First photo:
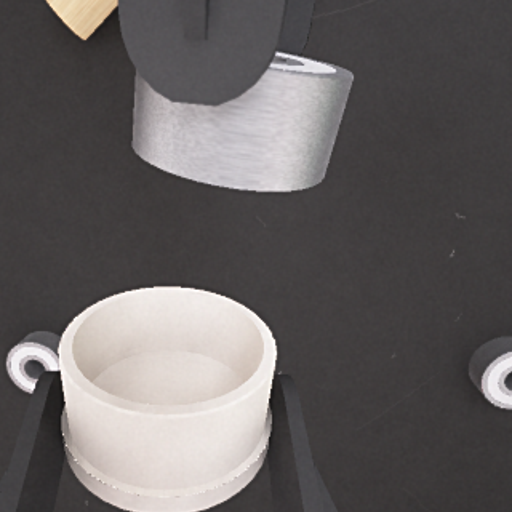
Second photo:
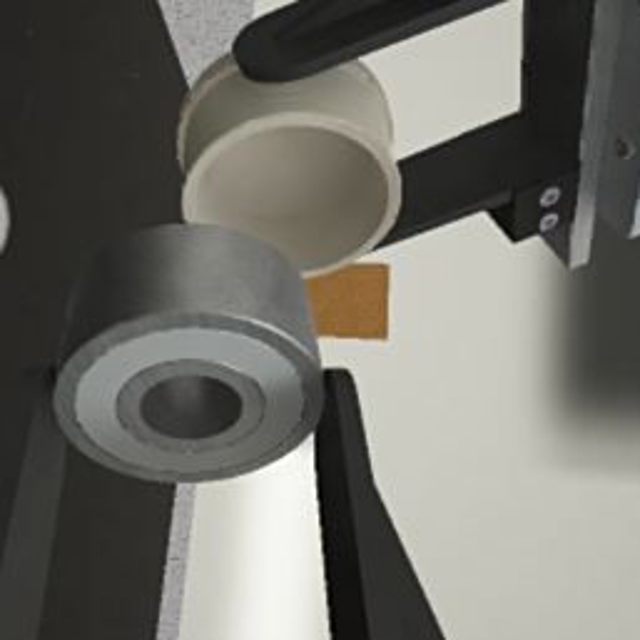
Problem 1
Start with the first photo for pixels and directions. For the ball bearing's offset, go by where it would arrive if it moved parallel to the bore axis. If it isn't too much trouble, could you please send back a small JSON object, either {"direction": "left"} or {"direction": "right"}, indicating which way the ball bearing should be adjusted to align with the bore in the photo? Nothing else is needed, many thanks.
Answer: {"direction": "left"}

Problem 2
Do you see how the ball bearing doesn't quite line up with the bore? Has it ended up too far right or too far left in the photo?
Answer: It's ended up too far right.

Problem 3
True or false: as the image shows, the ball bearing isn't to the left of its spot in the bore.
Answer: True

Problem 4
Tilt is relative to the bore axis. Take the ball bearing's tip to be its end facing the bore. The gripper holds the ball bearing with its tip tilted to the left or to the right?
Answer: The tip is tilted to the left.

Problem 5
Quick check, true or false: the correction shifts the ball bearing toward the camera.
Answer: True

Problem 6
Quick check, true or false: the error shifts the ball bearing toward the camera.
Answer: False

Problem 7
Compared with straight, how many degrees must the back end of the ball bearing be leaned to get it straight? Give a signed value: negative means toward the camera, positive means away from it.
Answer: +3°

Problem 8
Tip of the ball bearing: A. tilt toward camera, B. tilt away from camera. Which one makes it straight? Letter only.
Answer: A
